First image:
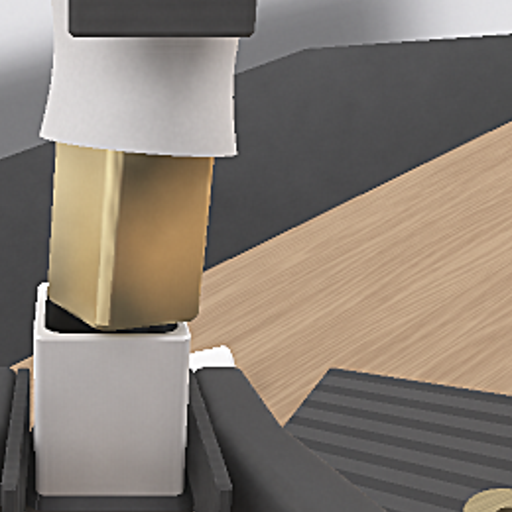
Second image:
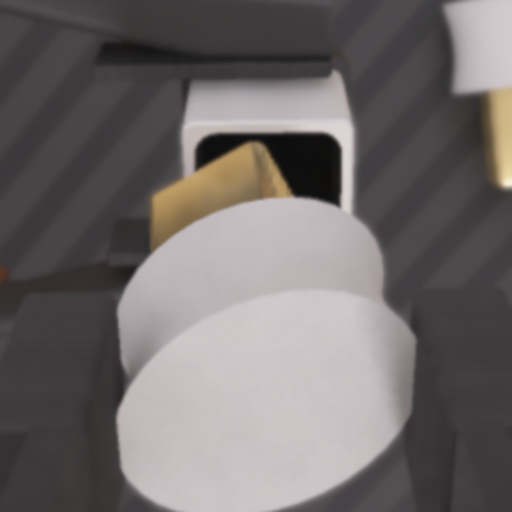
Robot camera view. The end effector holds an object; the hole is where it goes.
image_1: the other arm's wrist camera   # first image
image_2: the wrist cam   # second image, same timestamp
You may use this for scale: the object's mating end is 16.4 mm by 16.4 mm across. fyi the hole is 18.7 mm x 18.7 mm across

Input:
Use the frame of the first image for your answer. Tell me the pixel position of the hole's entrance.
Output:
[108, 306]
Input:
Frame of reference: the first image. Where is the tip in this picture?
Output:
[120, 308]
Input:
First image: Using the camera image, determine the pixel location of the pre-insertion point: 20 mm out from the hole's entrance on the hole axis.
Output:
[110, 174]
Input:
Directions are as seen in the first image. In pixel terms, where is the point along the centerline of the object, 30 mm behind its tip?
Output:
[137, 94]
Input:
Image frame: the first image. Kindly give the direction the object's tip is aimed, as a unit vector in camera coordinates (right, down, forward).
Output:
[-0.06, 0.98, 0.17]
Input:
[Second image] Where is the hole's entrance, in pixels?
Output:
[268, 203]
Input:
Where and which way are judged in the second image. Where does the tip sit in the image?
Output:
[232, 219]
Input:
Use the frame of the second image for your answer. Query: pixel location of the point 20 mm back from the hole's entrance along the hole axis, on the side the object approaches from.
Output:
[270, 265]
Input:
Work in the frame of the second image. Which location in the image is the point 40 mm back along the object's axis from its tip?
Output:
[263, 385]
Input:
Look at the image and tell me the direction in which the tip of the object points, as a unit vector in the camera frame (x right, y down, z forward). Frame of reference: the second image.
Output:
[-0.10, -0.56, 0.82]
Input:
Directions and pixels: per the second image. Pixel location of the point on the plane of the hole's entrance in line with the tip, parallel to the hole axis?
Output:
[232, 214]
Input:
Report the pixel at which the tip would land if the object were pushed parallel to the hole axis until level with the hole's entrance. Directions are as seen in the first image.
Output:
[120, 319]
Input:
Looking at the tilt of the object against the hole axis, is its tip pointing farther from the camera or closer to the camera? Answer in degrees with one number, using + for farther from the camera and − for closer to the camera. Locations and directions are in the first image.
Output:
-6
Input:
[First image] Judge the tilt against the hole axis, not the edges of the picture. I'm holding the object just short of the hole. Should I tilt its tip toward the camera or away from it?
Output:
Away from the camera.
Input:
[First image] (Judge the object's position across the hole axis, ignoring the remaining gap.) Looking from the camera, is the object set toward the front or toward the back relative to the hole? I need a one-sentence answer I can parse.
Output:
It is set toward the front.
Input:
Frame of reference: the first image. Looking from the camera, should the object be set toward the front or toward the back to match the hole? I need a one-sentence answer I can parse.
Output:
It should be set toward the back.
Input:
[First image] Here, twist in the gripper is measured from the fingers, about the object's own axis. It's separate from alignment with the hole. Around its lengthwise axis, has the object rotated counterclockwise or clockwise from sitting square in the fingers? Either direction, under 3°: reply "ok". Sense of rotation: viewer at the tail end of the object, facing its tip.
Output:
counterclockwise
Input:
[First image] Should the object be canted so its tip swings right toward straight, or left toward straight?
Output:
Right
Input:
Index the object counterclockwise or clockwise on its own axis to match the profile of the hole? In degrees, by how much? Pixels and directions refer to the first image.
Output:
clockwise, 28°
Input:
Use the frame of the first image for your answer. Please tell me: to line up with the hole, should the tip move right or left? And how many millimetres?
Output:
left, 1.7 mm
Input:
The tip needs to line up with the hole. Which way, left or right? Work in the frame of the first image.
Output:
left
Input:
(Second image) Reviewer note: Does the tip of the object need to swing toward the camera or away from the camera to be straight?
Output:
The tip needs to swing 4° away from the camera.
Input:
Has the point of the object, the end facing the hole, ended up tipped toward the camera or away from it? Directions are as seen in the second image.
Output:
Toward the camera
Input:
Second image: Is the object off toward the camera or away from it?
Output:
away
